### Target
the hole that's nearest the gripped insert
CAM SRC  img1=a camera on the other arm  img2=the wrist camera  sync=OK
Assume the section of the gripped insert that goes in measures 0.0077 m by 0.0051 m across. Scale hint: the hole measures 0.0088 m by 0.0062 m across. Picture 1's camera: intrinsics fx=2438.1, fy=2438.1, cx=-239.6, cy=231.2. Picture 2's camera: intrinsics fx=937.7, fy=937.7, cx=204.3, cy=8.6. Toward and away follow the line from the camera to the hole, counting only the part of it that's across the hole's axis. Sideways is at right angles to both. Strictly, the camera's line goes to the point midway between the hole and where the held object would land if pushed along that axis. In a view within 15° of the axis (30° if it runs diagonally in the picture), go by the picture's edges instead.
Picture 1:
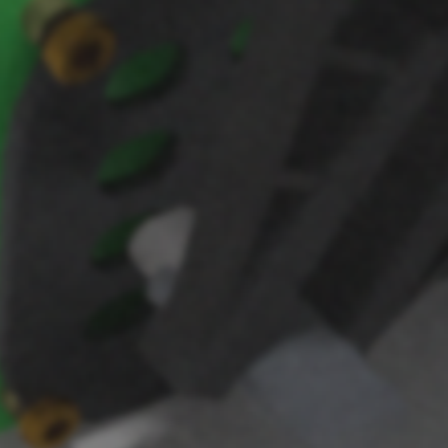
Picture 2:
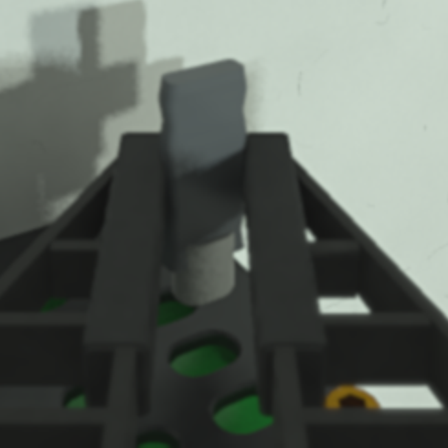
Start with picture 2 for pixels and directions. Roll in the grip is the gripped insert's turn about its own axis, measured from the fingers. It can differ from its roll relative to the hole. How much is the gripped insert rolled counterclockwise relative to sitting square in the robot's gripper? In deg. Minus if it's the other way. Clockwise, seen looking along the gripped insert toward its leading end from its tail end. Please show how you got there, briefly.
Across its leading end, its midline runs from (176, 299) to (230, 279)
Square in the fingers, that would run from (172, 289) to (234, 289)
So it's rolled about 31° counterclockwise
=> +31
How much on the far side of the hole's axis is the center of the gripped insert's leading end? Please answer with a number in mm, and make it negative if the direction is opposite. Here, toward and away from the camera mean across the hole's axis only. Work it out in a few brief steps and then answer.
Picture 2: leading end at (203, 289), hole at (204, 352)
Picture 1: leading end at (164, 233), hole at (140, 163)
Let g be the gap along the axis, d the offset away from picture 2's camera, and s the offset to the right in picture 2
s ≈ -0.1 mm
In picture 2 it looks 7.2 mm out along the axis: 0.77 g + 0.64 d = 7.2
In picture 1 it looks -3.0 mm across the axis (right is positive): -0.92 d - 0.4 s = -3.0
Solving: g = 6.6 mm, d = 3.3 mm
=> +3.3
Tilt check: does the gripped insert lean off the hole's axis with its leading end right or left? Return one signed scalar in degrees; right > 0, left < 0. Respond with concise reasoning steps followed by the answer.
Leading end at (203, 289)
20 mm back along its center line: (203, 142)
If it were straight, that would be at (203, 142)
The difference has a component of 0.2 px left
At about 8.77 px/mm, that's 0.2 / 8.77 = 0.0 mm
Its tail end leans asin(0.0 / 20) = 0° that way
=> 0
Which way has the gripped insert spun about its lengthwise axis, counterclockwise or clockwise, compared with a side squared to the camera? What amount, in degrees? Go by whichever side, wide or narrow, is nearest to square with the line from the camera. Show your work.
Across its leading end, its midline runs from (176, 299) to (230, 279)
Square to the camera, that would run from (172, 289) to (234, 289)
So it's rolled about 31° counterclockwise
=> Counterclockwise, 31°
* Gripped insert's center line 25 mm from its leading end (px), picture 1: (334, 408)
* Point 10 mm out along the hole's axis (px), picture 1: (203, 226)
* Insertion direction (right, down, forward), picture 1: [-0.47, -0.59, 0.65]
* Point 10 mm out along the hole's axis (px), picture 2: (204, 282)
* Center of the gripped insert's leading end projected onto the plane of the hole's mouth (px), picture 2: (203, 333)
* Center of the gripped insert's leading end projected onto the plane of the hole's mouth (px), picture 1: (123, 191)
